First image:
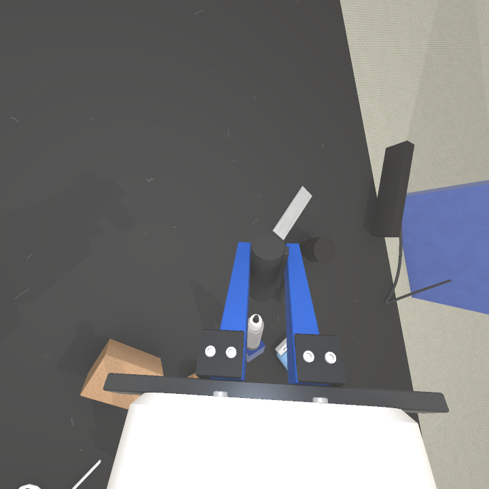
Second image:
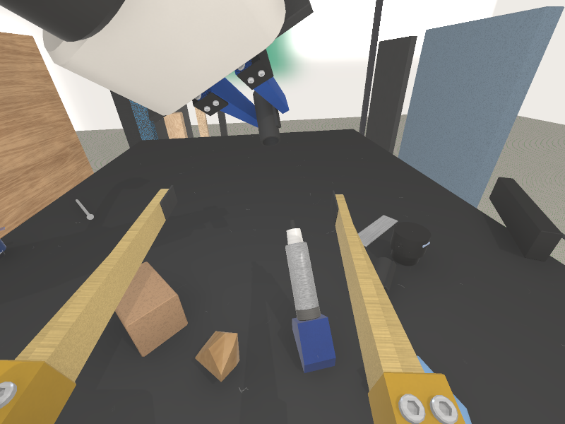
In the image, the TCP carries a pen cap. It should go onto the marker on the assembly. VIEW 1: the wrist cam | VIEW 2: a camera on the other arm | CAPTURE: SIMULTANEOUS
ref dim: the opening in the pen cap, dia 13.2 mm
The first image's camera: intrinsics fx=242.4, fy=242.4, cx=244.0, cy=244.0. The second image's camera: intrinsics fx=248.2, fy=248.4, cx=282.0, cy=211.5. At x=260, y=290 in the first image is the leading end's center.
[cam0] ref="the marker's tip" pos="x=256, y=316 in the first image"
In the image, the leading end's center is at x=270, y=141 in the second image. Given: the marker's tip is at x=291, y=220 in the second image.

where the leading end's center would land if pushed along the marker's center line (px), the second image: x=284, y=219
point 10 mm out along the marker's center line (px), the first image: x=257, y=311
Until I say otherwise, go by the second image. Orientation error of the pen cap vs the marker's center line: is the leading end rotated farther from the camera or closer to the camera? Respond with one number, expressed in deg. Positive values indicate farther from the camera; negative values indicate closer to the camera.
0
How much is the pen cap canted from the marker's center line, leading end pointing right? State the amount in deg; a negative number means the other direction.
0
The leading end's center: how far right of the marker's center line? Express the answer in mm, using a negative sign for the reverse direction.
-5.4
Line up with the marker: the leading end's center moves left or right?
right
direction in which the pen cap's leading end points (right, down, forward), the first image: [-0.03, 0.63, 0.78]
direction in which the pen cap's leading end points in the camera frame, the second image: [0.17, 0.96, -0.23]
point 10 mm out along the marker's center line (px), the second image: x=289, y=208
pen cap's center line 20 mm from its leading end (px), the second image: x=267, y=119
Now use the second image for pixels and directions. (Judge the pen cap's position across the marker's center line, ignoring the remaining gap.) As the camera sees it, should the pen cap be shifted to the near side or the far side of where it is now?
the far side
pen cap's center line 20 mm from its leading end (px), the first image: x=263, y=273
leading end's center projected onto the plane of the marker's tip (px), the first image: x=254, y=327
